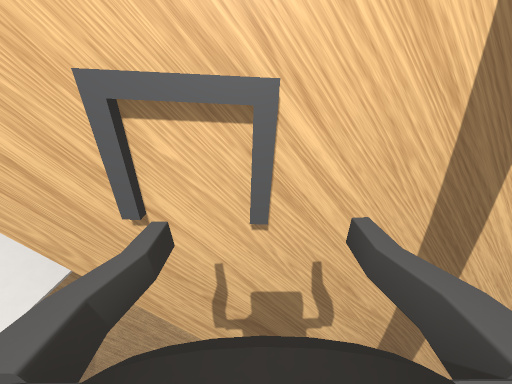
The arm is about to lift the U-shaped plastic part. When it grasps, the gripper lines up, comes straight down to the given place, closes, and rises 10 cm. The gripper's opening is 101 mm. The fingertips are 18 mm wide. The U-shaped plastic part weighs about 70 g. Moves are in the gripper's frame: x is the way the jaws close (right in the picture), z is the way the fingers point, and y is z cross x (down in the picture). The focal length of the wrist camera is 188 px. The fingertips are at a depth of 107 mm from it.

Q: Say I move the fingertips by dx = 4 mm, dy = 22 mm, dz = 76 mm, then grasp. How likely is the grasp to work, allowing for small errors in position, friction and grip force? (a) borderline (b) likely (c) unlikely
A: b

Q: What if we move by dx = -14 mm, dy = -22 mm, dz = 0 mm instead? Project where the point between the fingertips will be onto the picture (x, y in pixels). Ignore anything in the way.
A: (232, 199)

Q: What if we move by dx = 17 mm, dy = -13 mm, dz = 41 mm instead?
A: (280, 182)

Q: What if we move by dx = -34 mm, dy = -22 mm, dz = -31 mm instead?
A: (168, 241)

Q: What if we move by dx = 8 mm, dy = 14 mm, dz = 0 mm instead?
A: (273, 251)

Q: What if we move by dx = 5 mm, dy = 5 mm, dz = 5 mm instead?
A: (267, 234)

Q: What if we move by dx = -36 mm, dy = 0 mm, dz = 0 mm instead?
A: (196, 233)

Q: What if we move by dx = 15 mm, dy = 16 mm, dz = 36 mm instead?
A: (278, 218)

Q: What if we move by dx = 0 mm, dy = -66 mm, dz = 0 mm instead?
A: (256, 105)
